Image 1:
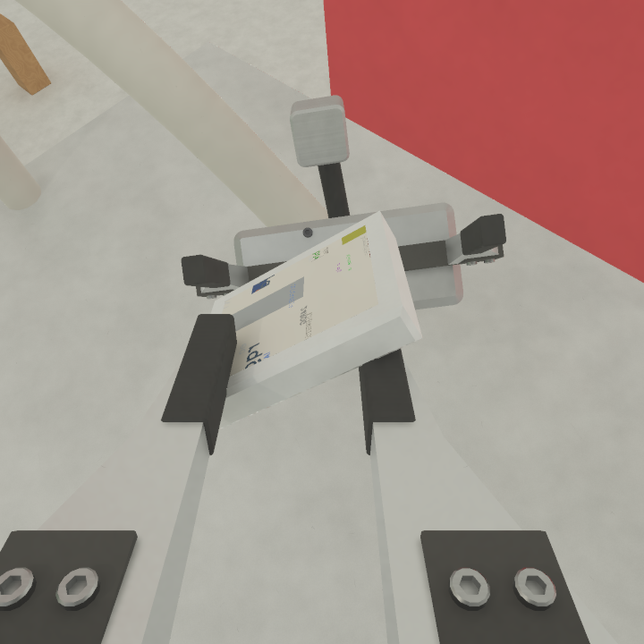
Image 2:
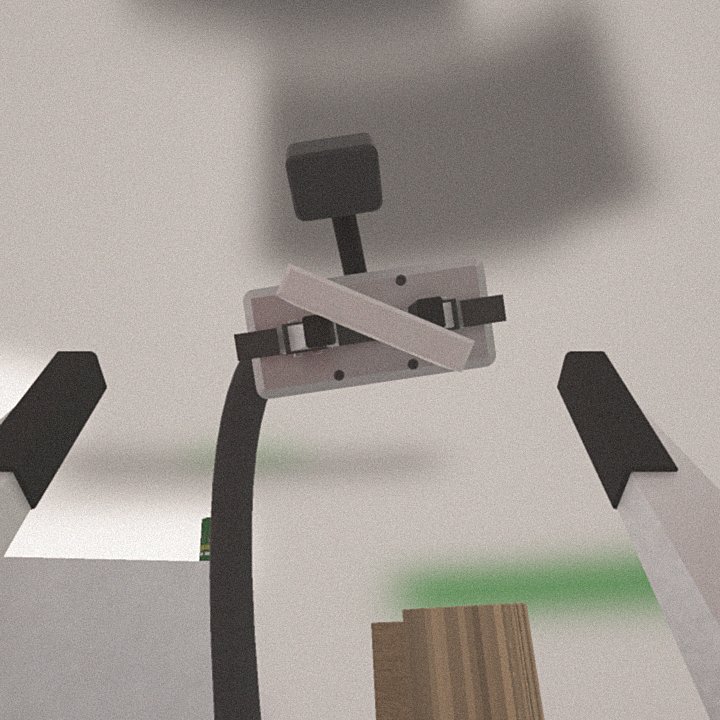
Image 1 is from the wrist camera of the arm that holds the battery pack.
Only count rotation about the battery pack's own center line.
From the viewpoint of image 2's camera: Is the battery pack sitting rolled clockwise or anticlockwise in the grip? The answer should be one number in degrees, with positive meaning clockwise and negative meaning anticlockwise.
+31

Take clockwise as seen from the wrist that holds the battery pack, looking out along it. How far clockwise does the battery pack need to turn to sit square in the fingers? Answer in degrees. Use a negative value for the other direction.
+31

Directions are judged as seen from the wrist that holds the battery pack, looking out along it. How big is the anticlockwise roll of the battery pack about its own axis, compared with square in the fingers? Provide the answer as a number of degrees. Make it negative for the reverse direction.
+31

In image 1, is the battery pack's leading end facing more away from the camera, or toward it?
away

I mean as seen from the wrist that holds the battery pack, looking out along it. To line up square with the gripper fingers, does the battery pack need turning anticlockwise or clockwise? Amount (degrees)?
31 deg clockwise
